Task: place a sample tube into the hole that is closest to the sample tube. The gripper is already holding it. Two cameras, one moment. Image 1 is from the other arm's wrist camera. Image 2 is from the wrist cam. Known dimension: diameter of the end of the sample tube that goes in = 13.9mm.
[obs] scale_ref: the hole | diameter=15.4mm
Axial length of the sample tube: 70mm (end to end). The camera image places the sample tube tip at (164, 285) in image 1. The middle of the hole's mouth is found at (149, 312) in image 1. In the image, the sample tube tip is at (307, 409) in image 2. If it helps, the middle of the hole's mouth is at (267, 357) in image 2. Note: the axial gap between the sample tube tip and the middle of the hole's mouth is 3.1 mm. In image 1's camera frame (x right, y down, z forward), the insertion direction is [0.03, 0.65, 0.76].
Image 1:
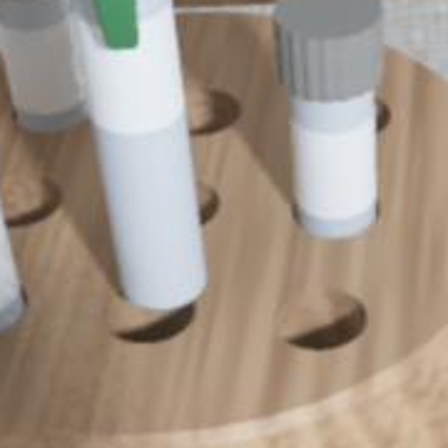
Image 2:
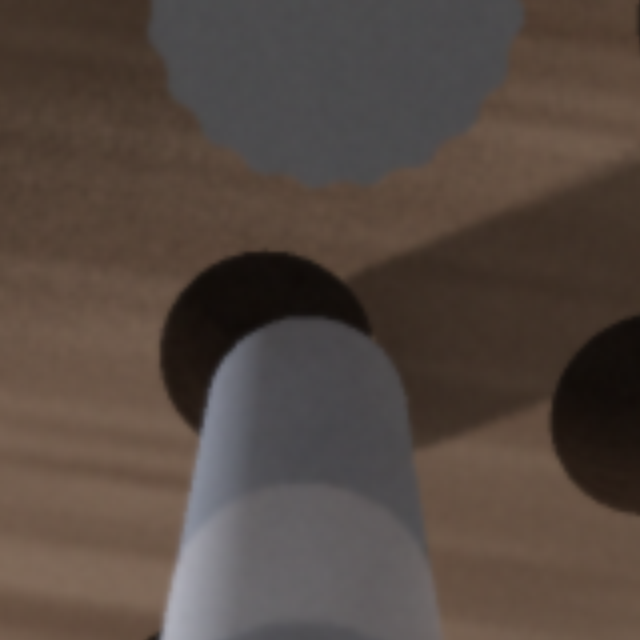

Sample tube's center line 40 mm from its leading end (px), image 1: (131, 72)
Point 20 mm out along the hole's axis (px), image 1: (132, 214)
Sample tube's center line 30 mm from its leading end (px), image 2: (303, 575)
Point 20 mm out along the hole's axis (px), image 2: (258, 448)
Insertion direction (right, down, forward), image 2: [0.02, -0.38, 0.92]
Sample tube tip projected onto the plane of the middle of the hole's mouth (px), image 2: (307, 396)
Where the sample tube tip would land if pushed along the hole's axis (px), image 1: (166, 299)
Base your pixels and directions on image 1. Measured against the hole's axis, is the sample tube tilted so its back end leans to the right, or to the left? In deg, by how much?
0 deg
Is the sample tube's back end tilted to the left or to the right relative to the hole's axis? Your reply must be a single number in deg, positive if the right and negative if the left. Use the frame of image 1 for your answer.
0
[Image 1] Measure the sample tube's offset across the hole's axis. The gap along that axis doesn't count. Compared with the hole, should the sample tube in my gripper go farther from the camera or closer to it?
It should go closer to the camera.
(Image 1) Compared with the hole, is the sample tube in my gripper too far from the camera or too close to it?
It's too far from the camera.
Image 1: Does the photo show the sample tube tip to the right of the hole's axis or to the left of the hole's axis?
Right
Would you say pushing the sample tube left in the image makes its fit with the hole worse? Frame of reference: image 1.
No
